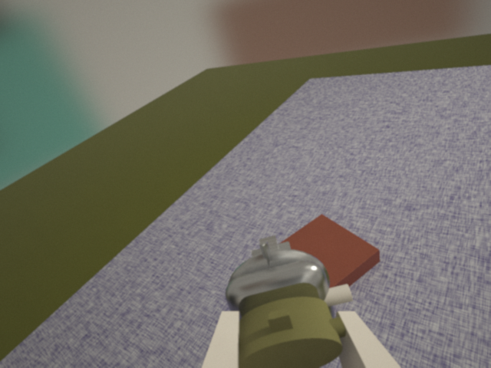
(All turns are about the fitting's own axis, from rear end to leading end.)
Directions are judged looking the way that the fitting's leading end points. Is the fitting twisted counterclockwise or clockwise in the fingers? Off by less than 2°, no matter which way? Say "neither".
Counterclockwise

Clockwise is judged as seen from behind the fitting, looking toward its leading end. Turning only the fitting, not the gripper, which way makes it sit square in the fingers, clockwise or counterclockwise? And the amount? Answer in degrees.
Clockwise, 16°

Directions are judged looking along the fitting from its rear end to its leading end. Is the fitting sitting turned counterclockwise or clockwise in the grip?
Counterclockwise

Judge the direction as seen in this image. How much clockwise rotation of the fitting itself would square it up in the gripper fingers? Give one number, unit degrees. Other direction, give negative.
+16
